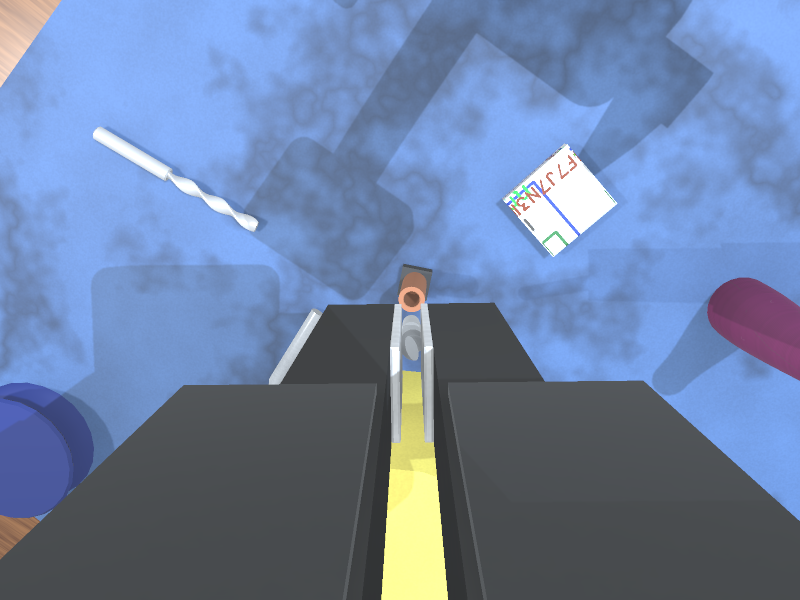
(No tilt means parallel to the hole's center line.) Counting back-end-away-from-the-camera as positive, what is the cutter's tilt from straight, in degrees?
-14 degrees
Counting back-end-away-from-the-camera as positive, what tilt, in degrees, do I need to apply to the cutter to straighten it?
14 degrees
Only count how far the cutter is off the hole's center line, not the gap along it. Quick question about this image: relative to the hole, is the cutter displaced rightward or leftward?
It's displaced rightward.
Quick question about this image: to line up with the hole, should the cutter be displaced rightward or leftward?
It should be displaced leftward.
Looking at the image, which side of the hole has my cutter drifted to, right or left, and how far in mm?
Right, 1 mm
